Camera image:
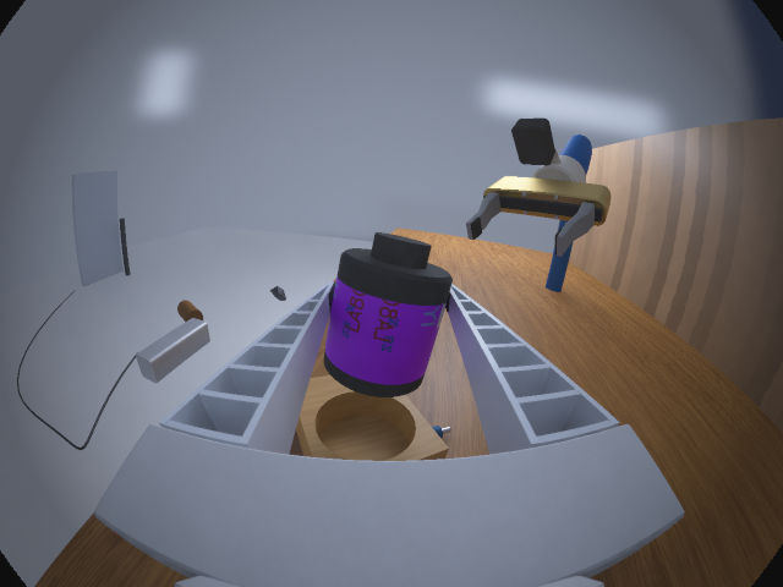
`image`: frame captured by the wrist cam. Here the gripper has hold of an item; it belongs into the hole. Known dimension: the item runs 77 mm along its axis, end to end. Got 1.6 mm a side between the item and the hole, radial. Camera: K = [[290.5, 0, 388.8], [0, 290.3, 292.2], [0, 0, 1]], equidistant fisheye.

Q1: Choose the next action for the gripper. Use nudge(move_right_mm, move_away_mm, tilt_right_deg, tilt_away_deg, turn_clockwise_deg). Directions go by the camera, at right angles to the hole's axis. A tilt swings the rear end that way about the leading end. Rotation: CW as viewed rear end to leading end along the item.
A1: nudge(-1.8, -12.2, -7, -4, 0)

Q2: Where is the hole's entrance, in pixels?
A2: (365, 422)

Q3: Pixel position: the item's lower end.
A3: (373, 368)

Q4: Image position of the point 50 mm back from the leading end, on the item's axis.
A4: (392, 288)

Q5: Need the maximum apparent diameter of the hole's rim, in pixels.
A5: 101 px

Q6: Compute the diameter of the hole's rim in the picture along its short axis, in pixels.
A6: 70 px

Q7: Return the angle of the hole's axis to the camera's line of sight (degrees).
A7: 44°

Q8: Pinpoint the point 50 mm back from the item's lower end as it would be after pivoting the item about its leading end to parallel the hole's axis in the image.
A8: (380, 288)

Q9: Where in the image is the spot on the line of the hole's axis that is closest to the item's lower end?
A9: (369, 381)

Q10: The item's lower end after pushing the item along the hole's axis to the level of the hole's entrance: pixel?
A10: (369, 409)
